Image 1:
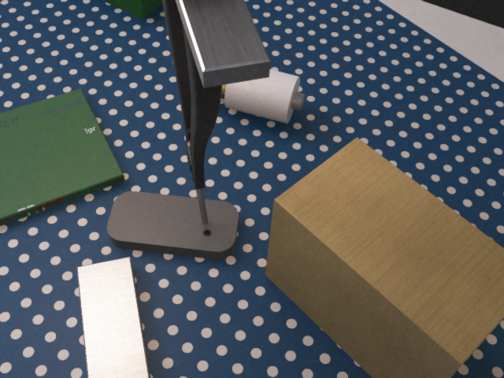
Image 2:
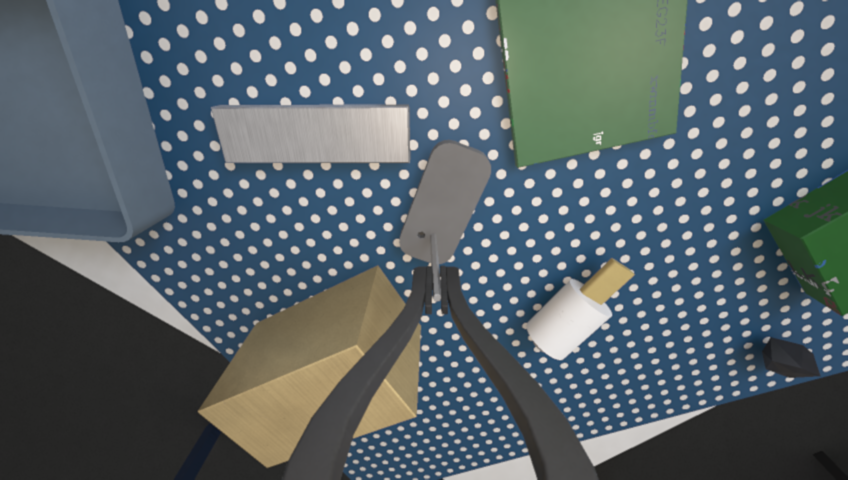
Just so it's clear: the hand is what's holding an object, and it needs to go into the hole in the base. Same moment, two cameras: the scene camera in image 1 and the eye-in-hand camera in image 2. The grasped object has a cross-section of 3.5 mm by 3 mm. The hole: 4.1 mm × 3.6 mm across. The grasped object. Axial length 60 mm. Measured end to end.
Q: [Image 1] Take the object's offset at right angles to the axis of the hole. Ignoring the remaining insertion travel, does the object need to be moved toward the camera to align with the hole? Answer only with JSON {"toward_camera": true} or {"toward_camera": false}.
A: {"toward_camera": true}
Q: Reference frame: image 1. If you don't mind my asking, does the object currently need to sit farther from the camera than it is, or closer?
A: closer
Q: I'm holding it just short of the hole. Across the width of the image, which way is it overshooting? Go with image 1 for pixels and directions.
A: To the left.
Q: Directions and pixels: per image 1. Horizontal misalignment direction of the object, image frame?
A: left
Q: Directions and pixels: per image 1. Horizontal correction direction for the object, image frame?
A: right
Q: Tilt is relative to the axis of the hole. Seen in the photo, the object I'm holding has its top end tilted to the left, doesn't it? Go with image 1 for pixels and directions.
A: Yes
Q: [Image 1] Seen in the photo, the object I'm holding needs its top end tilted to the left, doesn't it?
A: No
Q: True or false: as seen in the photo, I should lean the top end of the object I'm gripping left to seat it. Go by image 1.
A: False
